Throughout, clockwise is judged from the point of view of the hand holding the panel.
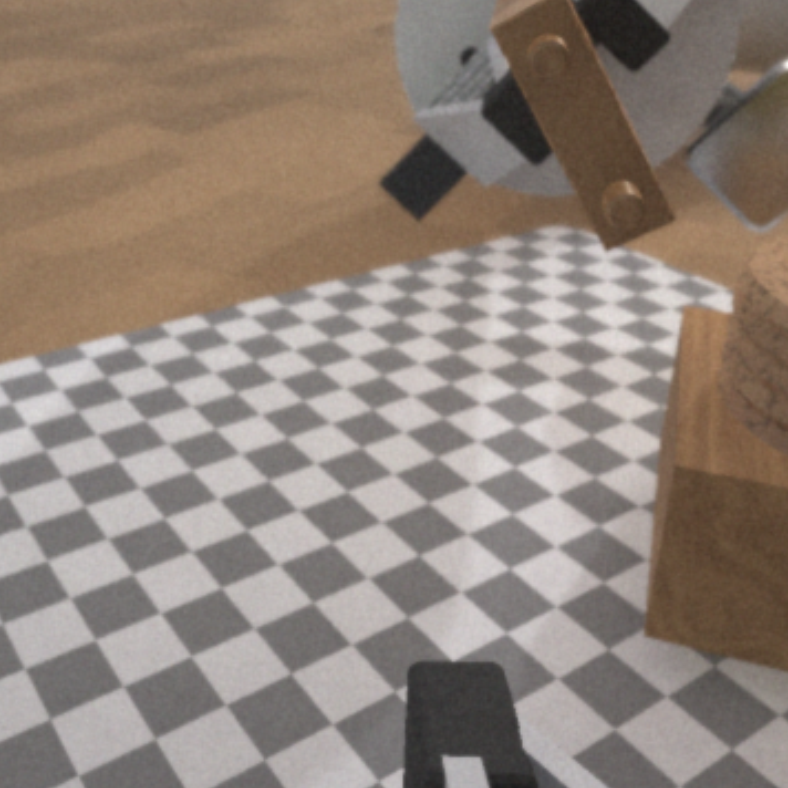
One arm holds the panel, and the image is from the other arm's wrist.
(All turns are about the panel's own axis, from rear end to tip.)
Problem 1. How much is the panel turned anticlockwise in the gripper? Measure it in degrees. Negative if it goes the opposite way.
18
